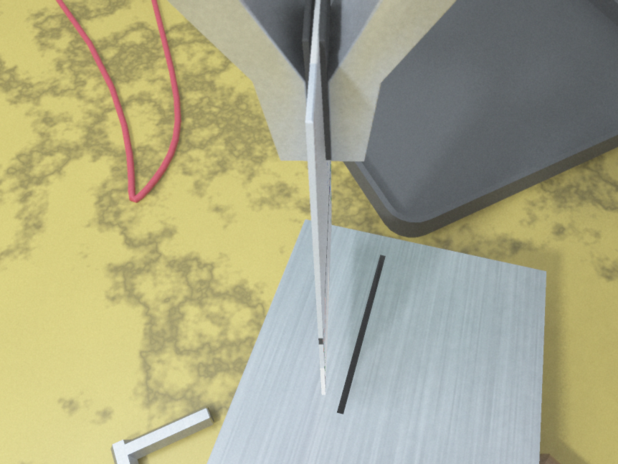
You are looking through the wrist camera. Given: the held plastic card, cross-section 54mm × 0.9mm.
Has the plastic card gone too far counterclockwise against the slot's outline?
Yes
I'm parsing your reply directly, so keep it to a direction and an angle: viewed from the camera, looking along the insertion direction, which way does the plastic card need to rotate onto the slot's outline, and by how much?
clockwise 13°
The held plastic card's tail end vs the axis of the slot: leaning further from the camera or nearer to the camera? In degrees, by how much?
nearer, 3 degrees
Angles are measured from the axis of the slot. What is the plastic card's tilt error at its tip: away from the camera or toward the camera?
The tip is off by 3° away from the camera.
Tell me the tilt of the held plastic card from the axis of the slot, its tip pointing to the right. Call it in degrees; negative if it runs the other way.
1
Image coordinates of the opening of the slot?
(363, 326)
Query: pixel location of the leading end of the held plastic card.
(327, 300)
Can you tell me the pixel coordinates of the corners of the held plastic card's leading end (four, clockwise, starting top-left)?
(328, 227), (331, 227), (325, 389), (322, 389)
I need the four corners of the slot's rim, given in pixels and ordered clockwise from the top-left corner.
(379, 255), (385, 257), (343, 412), (337, 410)
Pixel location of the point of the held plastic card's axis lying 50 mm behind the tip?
(323, 171)
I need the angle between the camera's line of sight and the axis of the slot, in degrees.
31 degrees
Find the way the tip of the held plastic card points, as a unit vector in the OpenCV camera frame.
[-0.02, 0.55, 0.84]
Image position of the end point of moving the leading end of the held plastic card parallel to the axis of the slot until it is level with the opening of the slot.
(326, 322)
